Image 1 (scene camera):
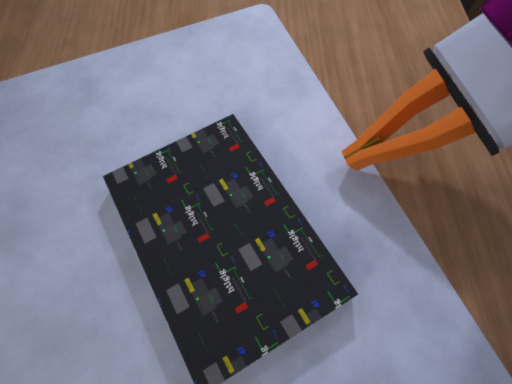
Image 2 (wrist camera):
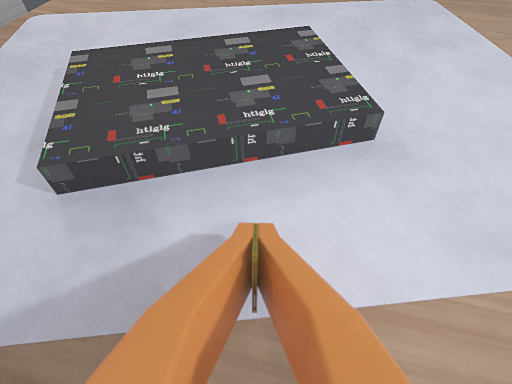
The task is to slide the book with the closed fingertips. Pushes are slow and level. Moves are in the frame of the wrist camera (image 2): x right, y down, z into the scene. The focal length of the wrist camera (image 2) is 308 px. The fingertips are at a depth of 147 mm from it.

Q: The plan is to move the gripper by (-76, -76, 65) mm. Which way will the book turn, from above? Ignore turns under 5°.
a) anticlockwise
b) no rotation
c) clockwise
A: c
